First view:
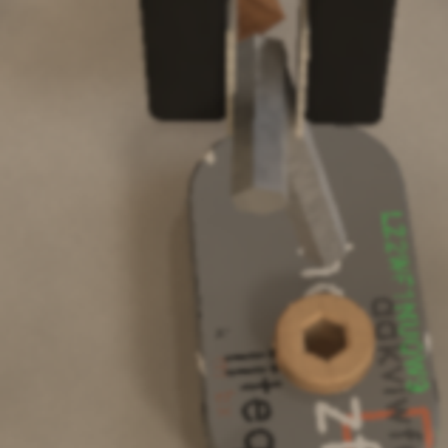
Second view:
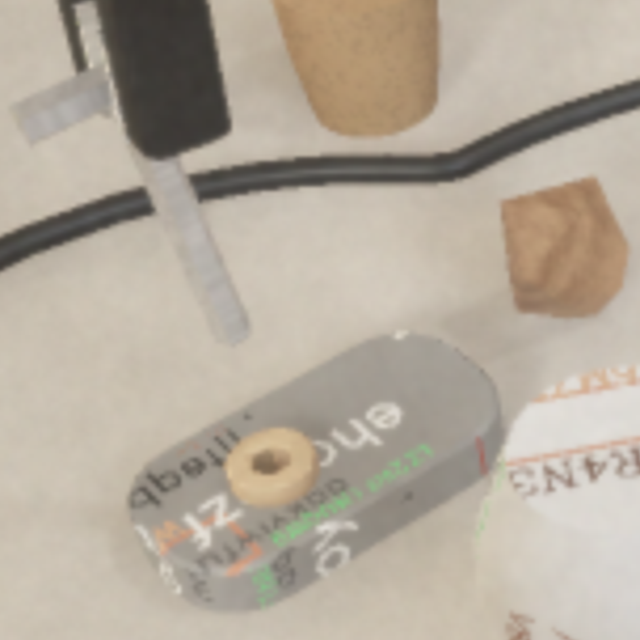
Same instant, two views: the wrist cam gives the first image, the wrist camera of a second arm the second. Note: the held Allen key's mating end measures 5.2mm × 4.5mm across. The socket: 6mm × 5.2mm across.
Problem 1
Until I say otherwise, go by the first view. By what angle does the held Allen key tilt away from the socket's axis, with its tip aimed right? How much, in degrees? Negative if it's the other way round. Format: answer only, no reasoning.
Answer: 10
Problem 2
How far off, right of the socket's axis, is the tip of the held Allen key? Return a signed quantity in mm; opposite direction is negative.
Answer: 0.1
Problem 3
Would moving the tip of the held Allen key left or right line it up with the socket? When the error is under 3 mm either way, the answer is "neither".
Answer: neither
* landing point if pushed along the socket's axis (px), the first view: [325, 336]
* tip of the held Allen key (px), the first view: [326, 248]
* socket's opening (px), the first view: [324, 336]
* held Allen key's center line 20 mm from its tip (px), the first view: [293, 162]
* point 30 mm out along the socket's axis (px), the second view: [219, 284]
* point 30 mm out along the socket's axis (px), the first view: [326, 209]
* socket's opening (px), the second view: [270, 457]
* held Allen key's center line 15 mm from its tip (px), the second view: [190, 236]
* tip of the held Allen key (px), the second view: [234, 335]
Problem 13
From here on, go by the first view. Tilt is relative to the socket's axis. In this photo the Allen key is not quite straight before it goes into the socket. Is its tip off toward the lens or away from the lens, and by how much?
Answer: Away from the lens, 4°
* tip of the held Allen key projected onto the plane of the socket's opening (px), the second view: [270, 457]
